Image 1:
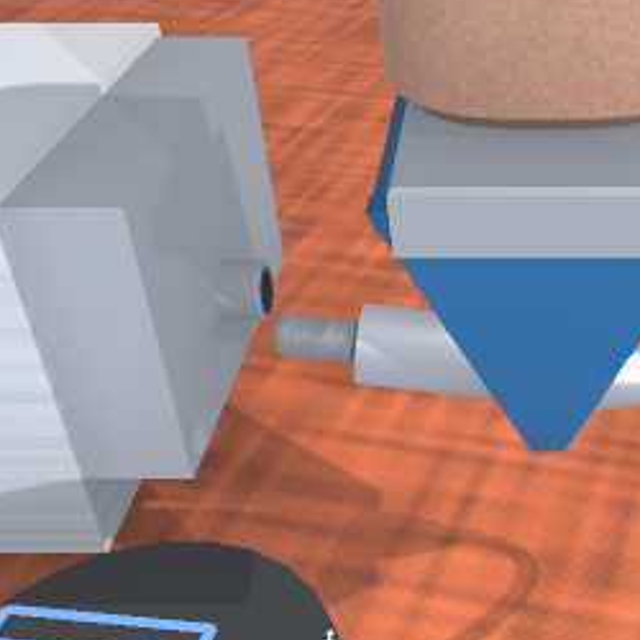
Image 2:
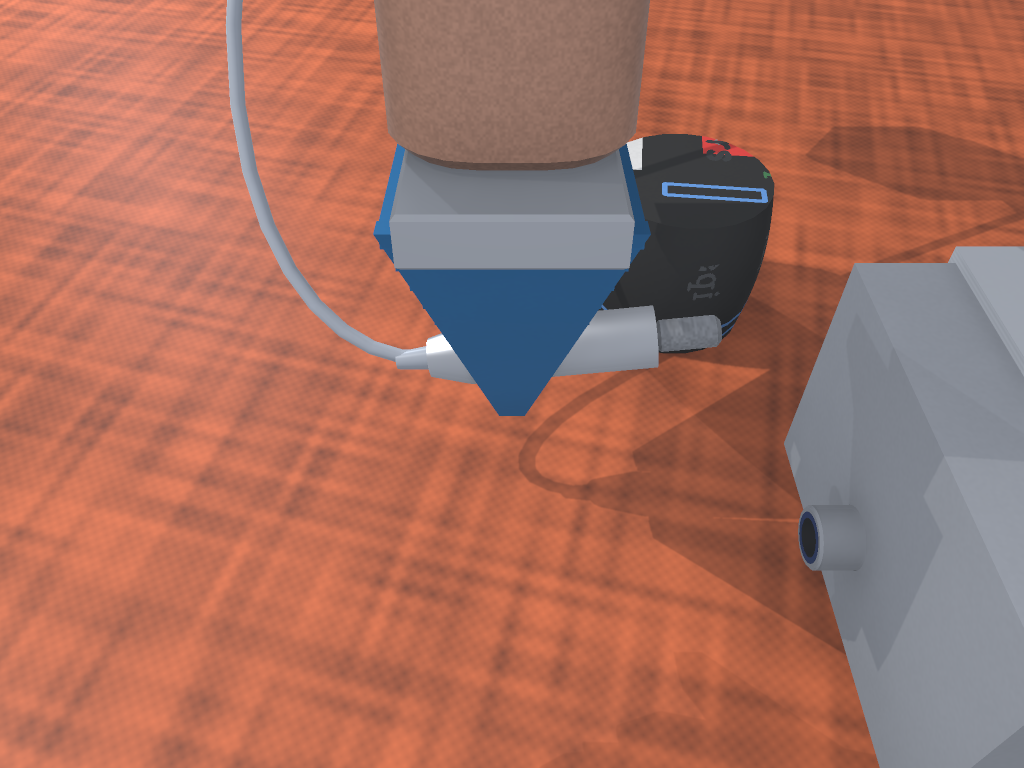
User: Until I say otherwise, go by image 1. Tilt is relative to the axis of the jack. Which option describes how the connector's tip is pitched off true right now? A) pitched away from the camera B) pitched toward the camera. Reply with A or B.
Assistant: B
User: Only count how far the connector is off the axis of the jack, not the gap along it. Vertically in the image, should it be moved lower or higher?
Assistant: Higher
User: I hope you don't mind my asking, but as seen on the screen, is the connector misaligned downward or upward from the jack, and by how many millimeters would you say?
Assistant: Downward, 6.1 mm
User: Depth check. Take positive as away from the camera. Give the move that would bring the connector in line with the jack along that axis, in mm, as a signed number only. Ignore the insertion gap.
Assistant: +34.9
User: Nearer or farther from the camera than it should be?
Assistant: nearer
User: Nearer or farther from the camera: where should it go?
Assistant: farther
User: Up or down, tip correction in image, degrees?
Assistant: Down 6.8°
